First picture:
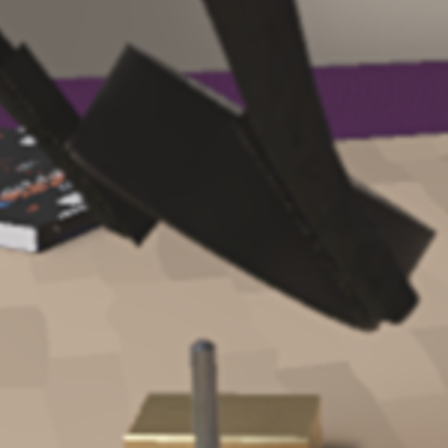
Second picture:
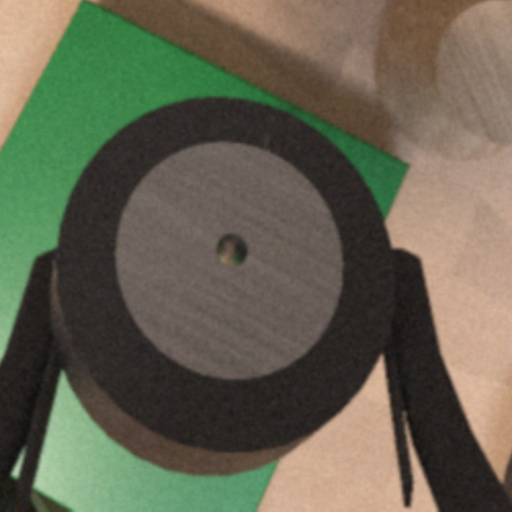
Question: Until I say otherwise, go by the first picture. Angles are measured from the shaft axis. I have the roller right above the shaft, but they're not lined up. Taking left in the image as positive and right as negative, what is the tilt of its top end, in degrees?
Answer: -33°
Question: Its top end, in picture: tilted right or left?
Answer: right
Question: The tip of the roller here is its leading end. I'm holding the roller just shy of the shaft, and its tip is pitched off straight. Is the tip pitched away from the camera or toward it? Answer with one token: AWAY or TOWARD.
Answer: TOWARD
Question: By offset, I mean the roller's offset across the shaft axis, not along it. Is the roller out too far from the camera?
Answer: No
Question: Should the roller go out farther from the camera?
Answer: Yes
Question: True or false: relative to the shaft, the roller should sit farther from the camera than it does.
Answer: True
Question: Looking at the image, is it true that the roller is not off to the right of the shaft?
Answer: No
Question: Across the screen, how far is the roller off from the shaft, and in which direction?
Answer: 3 mm to the right
